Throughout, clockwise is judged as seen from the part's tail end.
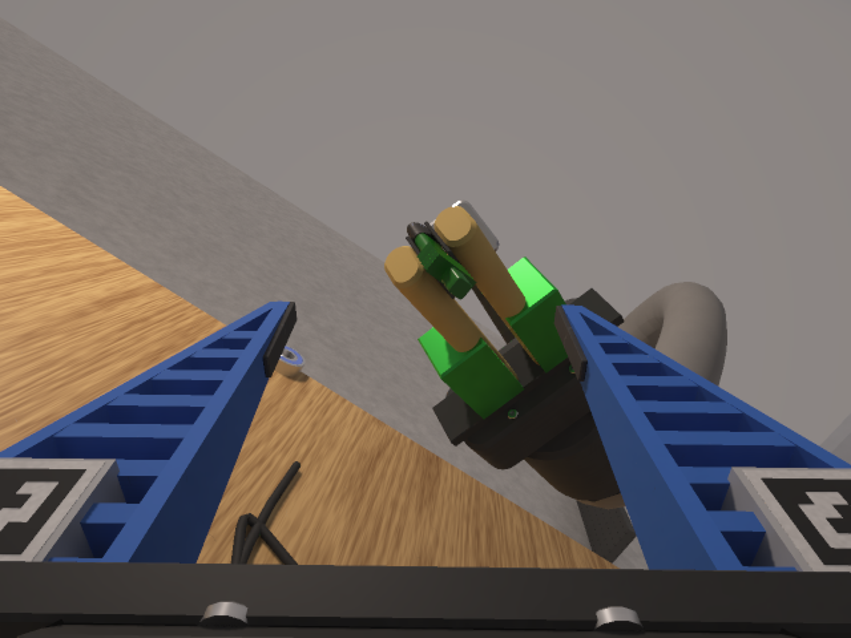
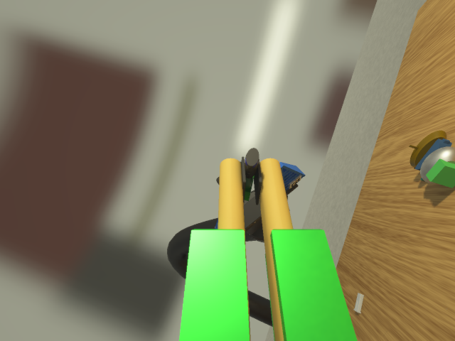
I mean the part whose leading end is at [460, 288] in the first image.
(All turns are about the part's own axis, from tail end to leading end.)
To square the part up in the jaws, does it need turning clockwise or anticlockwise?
Anticlockwise
